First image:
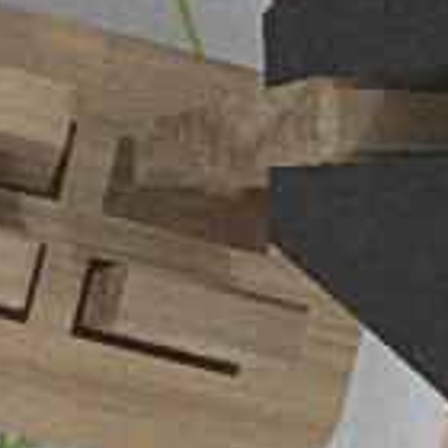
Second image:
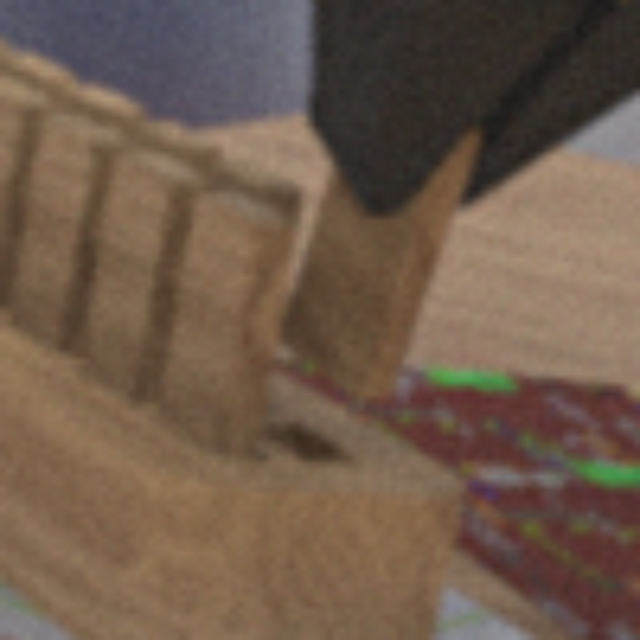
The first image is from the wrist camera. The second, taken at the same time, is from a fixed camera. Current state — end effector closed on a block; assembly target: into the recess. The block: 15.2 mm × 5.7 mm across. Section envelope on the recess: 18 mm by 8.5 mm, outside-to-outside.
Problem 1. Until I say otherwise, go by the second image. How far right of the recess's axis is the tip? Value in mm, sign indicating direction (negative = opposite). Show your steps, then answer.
Tip at x=331, y=372, recess at x=302, y=441
Gap along the axis ≈ 8.5 mm
Pushed straight in, it lands at x=318, y=440
Its miss has a component of 15.9 px right
Scale that way ≈ 8.4 px/mm
Offset = 15.9 / 8.4 = 1.9 mm
Answer: 1.9

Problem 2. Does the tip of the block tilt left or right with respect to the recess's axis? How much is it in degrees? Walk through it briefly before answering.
Tip at x=331, y=372
10 mm back along its center line: x=355, y=300
If it were straight, that would be at x=346, y=292
The difference has a component of 10.7 px right
At about 8.5 px/mm, that's 10.7 / 8.5 = 1.3 mm
Its back end leans asin(1.3 / 10) = 7° that way, so its tip points left
Answer: Left, 7°

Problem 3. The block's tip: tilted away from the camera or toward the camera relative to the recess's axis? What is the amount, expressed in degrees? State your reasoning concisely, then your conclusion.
If it were straight, the block would be seen about 78° from end-on
It's seen about 66° from end-on
Its back end leans 78 - 66 = 12° toward the camera, so its tip points away from the camera
Answer: Away, 12°

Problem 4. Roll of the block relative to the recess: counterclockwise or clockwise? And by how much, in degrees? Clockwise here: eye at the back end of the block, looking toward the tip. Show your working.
Across its tip, its midline runs from x=295, y=345 to x=367, y=401
Matched to the recess, that would run from x=308, y=345 to x=354, y=401
So it's rolled about 16° counterclockwise
Answer: Counterclockwise, 16°

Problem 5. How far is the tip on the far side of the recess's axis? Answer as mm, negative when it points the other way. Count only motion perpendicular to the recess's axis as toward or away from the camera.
2.3

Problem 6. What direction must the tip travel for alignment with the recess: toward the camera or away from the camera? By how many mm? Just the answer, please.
Toward, 2.3 mm
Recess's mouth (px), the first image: x=193, y=195
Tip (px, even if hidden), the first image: x=205, y=156
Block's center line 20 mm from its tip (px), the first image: x=305, y=140
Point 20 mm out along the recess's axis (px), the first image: x=232, y=172
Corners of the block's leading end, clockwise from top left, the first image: x=139, y=134, x=266, y=136, x=267, y=177, x=140, y=176
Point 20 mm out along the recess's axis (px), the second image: x=331, y=280
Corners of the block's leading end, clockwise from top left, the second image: x=283, y=346, x=307, y=343, x=379, y=399, x=354, y=402
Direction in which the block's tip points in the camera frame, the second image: [-0.21, 0.85, 0.48]
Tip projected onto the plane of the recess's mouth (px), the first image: x=190, y=166

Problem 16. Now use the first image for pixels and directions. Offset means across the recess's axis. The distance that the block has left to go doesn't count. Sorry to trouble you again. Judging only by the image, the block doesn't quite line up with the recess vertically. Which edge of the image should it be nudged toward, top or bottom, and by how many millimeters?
Bottom, 3.0 mm

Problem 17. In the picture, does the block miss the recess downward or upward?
It misses upward in the picture.
